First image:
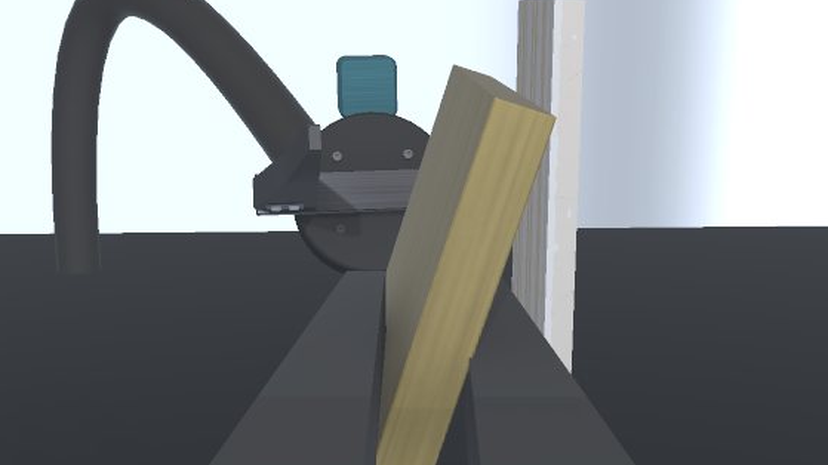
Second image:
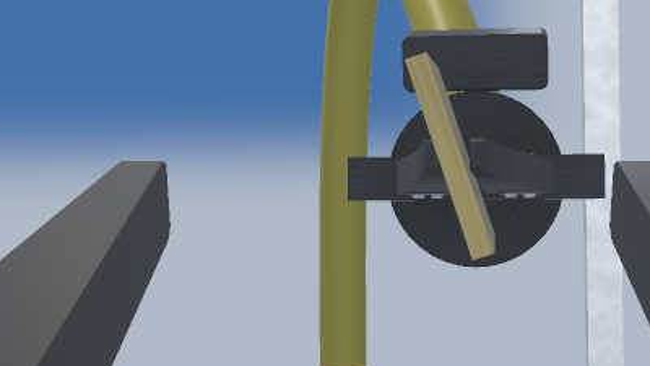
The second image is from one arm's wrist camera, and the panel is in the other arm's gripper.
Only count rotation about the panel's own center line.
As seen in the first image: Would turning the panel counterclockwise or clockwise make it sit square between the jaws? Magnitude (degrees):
Counterclockwise, 18°
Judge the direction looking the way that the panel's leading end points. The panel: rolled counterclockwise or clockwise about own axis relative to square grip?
Clockwise
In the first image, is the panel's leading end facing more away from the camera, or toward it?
Away
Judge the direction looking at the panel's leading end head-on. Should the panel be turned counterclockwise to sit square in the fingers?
No
